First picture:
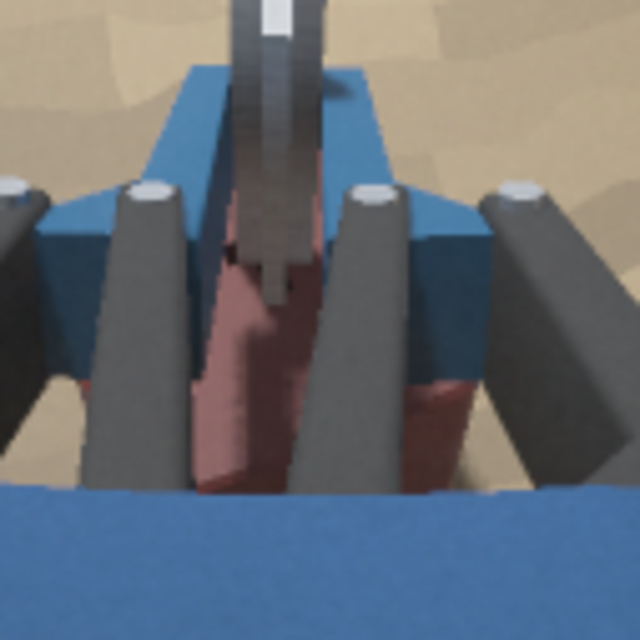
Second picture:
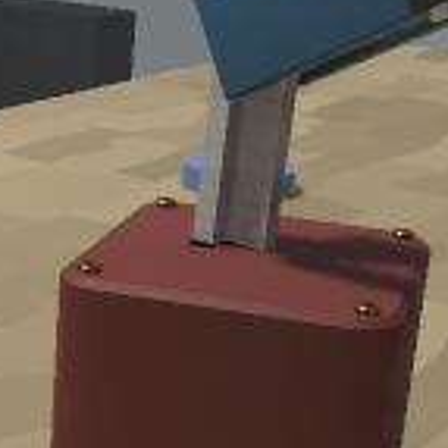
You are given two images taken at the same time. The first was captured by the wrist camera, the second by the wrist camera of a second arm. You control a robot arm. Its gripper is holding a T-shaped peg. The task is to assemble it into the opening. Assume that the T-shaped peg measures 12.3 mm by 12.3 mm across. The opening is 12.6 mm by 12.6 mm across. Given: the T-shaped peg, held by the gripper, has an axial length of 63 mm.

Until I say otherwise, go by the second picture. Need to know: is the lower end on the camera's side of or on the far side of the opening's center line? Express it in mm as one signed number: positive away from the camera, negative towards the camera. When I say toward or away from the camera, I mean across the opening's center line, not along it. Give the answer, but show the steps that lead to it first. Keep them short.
The second picture: lower end at (240, 241), opening at (228, 241)
The first picture: lower end at (274, 271), opening at (268, 263)
Let g be the gap along the axis, d the offset away from the second picture's camera, and s the offset to the right in the second picture
s ≈ 2.1 mm
In the second picture it looks 0.2 mm out along the axis: 0.96 g + 0.26 d = 0.2
In the first picture it looks 0.8 mm across the axis (right is positive): 0.85 d + 0.52 s = 0.8
Solving: g = 0.3 mm, d = -0.3 mm
So: -0.3

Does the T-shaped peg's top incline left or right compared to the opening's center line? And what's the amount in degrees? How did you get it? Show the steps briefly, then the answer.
Lower end at (240, 241)
20 mm back along its center line: (255, 129)
If it were straight, that would be at (251, 129)
The difference has a component of 3.4 px right
At about 5.81 px/mm, that's 3.4 / 5.81 = 0.6 mm
Its top leans asin(0.6 / 20) = 2° that way, so its lower end points left
So: 2 degrees right

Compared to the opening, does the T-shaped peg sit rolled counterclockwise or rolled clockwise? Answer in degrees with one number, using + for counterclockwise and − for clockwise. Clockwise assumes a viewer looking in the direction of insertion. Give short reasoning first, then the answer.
Across its lower end, its midline runs from (213, 232) to (269, 249)
Matched to the opening, that would run from (207, 235) to (274, 246)
So it's rolled about 23° clockwise
So: -23

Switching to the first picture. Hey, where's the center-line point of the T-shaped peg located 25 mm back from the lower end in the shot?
(275, 182)

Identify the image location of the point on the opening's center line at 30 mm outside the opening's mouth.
(264, 149)

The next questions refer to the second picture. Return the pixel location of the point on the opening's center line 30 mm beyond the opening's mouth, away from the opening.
(245, 71)

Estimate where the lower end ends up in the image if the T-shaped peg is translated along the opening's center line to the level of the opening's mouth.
(240, 242)

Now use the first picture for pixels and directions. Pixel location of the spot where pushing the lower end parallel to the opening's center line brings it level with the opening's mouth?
(274, 272)

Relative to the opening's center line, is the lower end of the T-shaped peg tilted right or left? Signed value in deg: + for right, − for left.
-1
